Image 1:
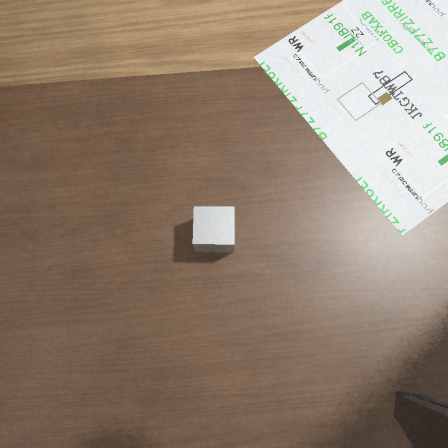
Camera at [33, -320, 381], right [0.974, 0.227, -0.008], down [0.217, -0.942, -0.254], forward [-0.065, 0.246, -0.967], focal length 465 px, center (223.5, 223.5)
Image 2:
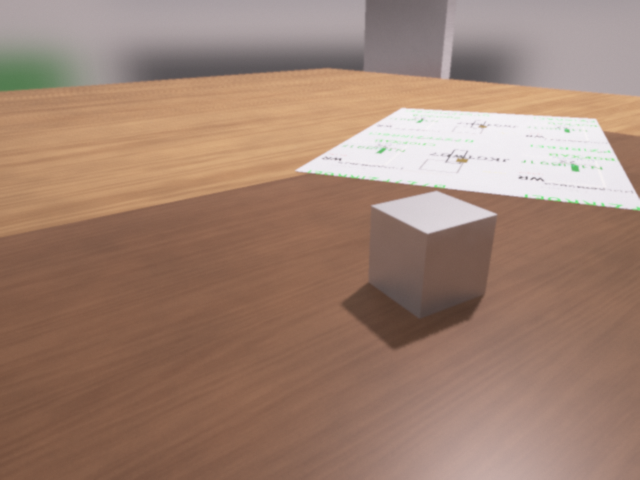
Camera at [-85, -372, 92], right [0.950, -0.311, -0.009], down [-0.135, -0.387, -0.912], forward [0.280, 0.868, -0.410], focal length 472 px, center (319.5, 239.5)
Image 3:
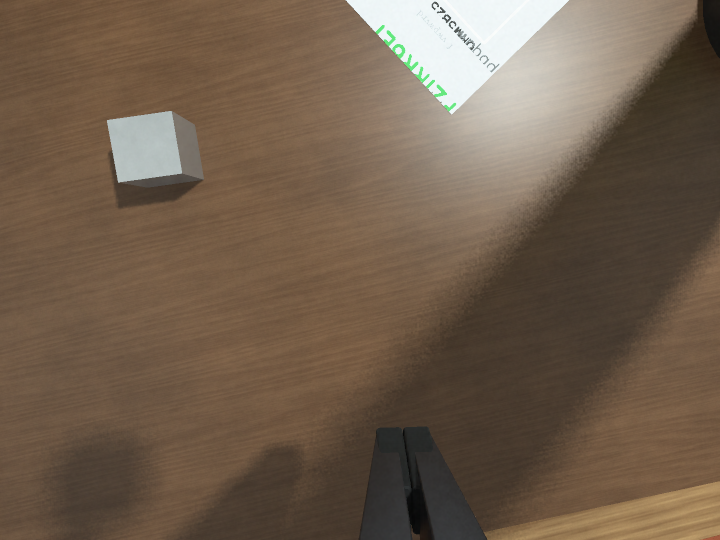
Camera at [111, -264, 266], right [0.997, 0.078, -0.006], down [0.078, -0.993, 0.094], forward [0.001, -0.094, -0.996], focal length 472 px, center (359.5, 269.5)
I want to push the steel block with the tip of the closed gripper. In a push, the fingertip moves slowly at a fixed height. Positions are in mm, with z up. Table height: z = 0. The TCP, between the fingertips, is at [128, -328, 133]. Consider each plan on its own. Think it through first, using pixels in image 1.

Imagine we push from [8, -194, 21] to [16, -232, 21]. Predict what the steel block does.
Center of mass: [214, 230]
Path: [232, 183] to [232, 230]
Looking along the push, its line passes 14 mm left of the center of mass.
Pushing on the left turns it clockwise.
Answer: It slides, and turns clockwise by about 45° (seen from above).

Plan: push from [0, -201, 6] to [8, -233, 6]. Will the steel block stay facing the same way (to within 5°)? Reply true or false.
Center of mass: [214, 230]
Path: [221, 195] to [221, 233]
Looking along the push, its line passes 6 mm left of the center of mass.
Pushing on the left turns it clockwise.
Answer: false
